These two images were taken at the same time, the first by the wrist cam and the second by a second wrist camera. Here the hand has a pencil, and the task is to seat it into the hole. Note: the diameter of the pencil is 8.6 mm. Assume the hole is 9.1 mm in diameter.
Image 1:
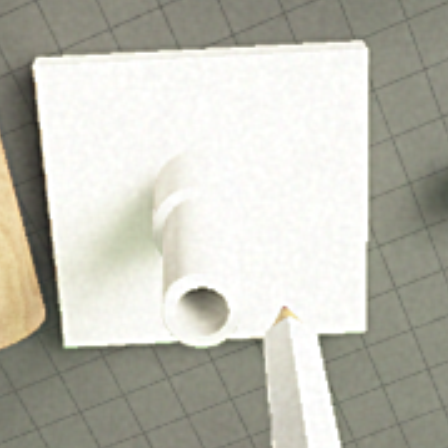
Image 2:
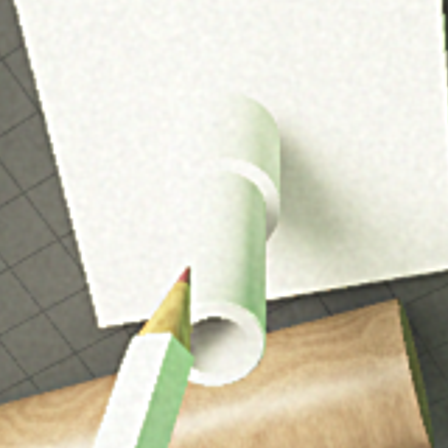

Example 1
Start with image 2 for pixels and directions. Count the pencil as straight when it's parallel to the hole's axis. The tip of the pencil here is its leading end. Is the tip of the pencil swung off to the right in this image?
Yes.
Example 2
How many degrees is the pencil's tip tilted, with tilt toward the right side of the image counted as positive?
8°
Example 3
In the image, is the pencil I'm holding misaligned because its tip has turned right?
Yes
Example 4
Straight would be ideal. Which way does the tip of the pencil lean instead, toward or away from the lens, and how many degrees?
Toward the lens, 4°
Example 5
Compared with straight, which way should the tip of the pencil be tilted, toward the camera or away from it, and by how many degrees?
Away from the camera, 4°
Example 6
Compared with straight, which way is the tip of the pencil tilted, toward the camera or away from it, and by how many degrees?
Toward the camera, 4°
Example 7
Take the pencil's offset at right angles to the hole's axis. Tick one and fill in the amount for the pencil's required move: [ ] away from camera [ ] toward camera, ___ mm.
Away from camera, 12.7 mm
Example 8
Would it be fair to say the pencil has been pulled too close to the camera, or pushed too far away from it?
pulled
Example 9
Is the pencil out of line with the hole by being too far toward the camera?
Yes
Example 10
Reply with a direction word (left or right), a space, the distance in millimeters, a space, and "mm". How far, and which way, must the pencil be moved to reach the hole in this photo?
right 3.8 mm
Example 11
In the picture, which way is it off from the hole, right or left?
left
